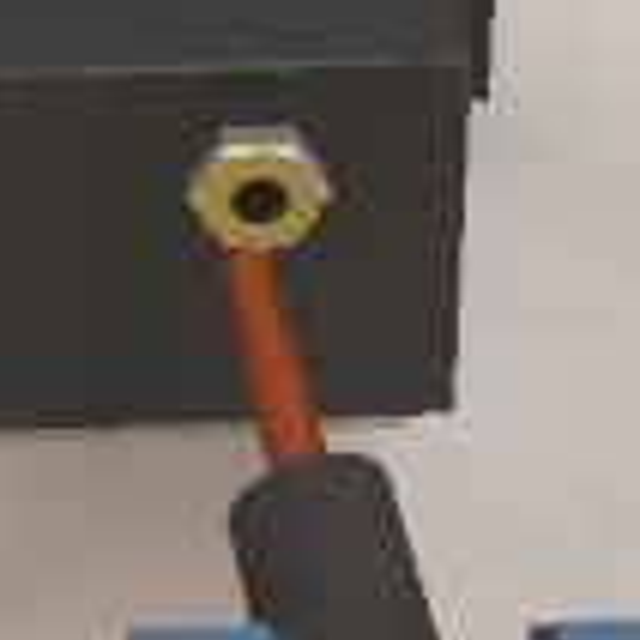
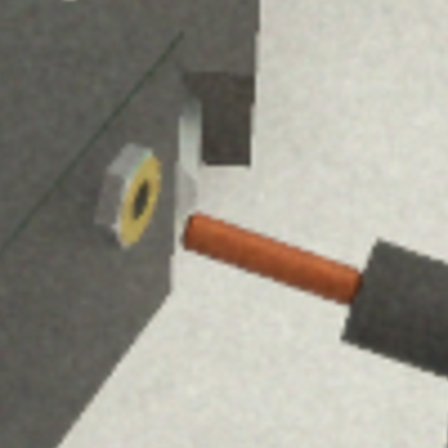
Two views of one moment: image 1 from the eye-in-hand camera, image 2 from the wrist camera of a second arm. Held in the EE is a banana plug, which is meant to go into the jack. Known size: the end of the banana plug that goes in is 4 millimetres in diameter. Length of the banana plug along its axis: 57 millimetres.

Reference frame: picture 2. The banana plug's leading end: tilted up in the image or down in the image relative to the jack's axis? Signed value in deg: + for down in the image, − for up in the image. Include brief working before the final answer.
Leading end at [184, 228]
20 mm back along its center line: [378, 296]
If it were straight, that would be at [376, 287]
The difference has a component of 8.2 px down in the image
At about 10.38 px/mm, that's 8.2 / 10.38 = 0.8 mm
Its tail end leans asin(0.8 / 20) = 2° that way, so its leading end points up in the image
=> -2
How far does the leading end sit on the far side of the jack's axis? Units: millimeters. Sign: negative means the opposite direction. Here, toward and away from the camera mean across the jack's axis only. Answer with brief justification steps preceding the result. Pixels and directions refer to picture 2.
Picture 2: leading end at [184, 228], jack at [140, 200]
Picture 1: leading end at [243, 261], jack at [260, 200]
Let g be the gap along the axis, d the offset away from picture 2's camera, and s the offset downward in picture 2
s ≈ 1.3 mm
In picture 2 it looks 4.9 mm out along the axis: 0.95 g + 0.32 d = 4.9
In picture 1 it looks -1.5 mm across the axis (right is positive): 0.72 d - 0.7 s = -1.5
Solving: g = 5.4 mm, d = -0.8 mm
=> -0.8
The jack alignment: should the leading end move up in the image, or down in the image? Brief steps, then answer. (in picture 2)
Leading end at [184, 228], jack at [140, 200]
Gap along the axis ≈ 5.5 mm
Pushed straight in, it lands at [133, 212]
Its miss has a component of 13.3 px down in the image
Scale that way ≈ 10.09 px/mm
Offset = 13.3 / 10.09 = 1.3 mm
=> Up
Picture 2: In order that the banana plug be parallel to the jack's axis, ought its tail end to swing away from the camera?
No
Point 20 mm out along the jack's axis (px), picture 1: [279, 419]
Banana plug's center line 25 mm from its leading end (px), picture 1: [338, 611]
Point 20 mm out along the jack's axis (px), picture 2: [328, 258]
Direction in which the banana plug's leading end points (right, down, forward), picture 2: [-0.94, -0.33, 0.08]
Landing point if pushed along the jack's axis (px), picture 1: [239, 206]
